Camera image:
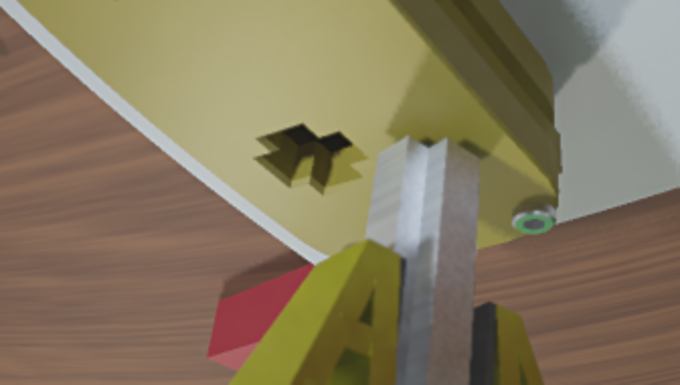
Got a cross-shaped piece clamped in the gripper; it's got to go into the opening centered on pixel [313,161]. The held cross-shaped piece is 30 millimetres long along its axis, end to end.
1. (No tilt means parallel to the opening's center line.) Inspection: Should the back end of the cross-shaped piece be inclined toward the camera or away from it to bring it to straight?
The back end should be inclined 2° away from the camera.
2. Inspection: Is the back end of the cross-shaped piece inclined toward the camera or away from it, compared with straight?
The back end is inclined 2° toward the camera.
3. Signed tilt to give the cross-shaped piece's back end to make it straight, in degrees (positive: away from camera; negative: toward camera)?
+2°
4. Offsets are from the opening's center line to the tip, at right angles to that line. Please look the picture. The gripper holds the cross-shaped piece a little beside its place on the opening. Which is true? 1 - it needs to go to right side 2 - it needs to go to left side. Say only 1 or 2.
2
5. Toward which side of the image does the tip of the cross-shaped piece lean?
Right
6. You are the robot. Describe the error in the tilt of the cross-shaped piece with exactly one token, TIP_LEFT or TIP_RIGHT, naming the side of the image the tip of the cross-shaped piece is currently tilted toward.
TIP_RIGHT
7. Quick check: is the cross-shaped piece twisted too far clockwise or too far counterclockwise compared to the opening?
counterclockwise
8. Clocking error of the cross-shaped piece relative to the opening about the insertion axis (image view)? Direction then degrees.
CCW 15 deg
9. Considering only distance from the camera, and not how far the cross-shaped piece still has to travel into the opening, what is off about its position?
It is too close to the camera
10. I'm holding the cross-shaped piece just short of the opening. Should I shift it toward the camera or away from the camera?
I should shift it away from the camera.
